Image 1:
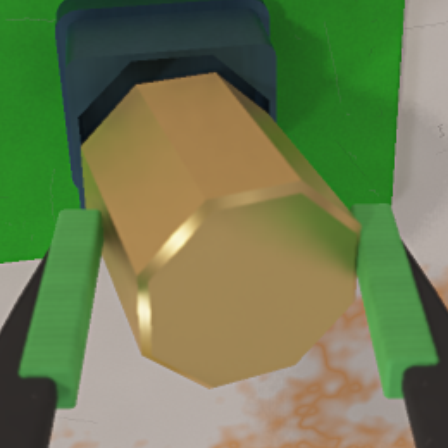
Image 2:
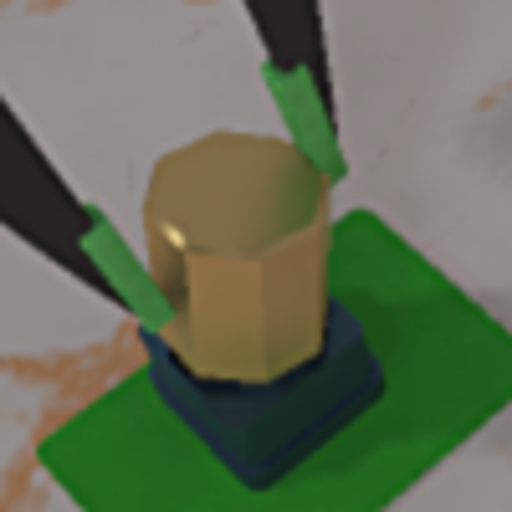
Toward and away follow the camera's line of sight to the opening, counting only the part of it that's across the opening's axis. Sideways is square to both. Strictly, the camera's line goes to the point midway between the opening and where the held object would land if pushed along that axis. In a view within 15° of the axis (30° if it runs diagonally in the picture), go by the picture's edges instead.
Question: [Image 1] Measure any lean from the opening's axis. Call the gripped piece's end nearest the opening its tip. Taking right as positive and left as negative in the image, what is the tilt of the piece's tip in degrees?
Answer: -11.4°

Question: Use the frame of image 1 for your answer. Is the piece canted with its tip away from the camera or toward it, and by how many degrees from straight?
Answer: Tip toward the camera, 1.5°

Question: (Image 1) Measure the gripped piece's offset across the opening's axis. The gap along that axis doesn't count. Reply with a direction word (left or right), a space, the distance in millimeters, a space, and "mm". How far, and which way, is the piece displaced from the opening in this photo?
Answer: left 0.6 mm

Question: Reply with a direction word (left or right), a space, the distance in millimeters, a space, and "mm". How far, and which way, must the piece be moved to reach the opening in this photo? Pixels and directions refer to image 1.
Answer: right 0.6 mm

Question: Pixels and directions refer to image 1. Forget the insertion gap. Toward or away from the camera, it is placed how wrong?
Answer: Too far away from the camera
